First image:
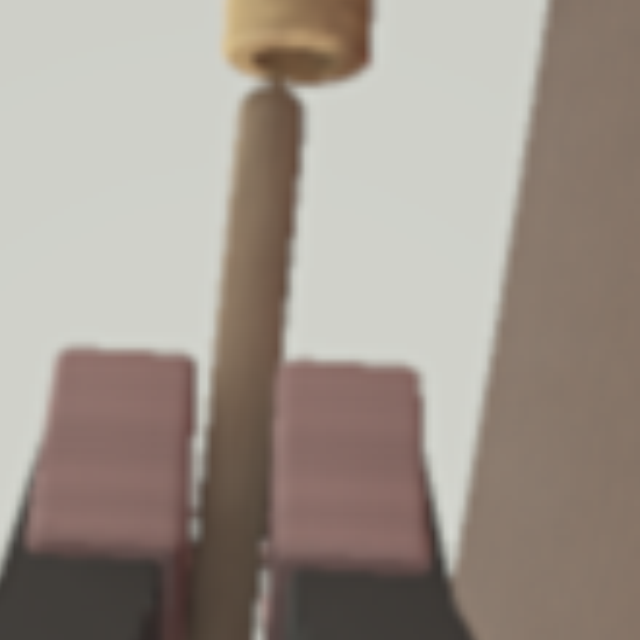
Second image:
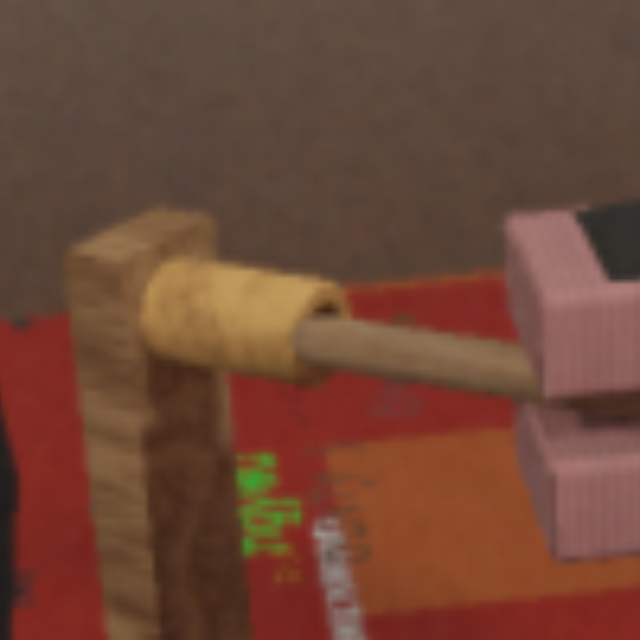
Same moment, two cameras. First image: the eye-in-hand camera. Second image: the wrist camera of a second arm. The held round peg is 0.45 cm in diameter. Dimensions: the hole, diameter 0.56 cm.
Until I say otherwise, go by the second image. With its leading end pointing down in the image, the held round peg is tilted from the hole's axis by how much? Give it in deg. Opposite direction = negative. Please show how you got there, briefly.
Leading end at (298, 338)
20 mm back along its center line: (493, 368)
If it were straight, that would be at (497, 373)
The difference has a component of 5.0 px up in the image
At about 12.28 px/mm, that's 5.0 / 12.28 = 0.4 mm
Its back end leans asin(0.4 / 20) = 1° that way, so its leading end points down in the image
Final answer: 1
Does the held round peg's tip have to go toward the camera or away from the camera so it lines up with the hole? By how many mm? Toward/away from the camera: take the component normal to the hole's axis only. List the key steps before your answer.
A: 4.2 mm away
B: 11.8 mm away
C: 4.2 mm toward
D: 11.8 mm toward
The second image: leading end at (298, 338), hole at (324, 335)
The first image: leading end at (274, 85), hole at (296, 62)
Let g be the gap along the axis, d the offset away from the second image's camera, and s the offset downward in the second image
s ≈ 0.6 mm
In the second image it looks -2.2 mm out along the axis: 0.83 g + 0.56 d = -2.2
In the first image it looks 1.6 mm out along the axis: 0.94 g - 0.31 d + 0.16 s = 1.6
Solving: g = 0.2 mm, d = -4.2 mm
Final answer: A
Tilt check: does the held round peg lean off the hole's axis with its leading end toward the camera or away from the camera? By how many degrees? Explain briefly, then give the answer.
If it were straight, the held round peg would be seen about 56° from end-on
It's seen about 54° from end-on
Its back end leans 56 - 54 = 2° toward the camera, so its leading end points away from the camera
Final answer: away, 2°
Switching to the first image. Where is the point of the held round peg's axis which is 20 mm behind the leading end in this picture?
(244, 386)
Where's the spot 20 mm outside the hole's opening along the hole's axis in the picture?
(278, 371)
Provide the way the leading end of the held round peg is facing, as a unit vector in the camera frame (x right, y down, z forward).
[0.10, -0.99, 0.11]
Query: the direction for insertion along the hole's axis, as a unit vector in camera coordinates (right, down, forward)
[0.06, -0.99, 0.13]
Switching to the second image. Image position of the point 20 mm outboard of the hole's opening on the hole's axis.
(521, 370)
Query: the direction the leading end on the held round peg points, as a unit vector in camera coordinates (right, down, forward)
[-0.79, -0.12, 0.61]
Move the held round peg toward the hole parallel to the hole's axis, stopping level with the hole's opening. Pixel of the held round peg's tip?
(296, 338)
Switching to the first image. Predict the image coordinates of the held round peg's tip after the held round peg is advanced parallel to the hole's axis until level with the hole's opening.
(274, 83)
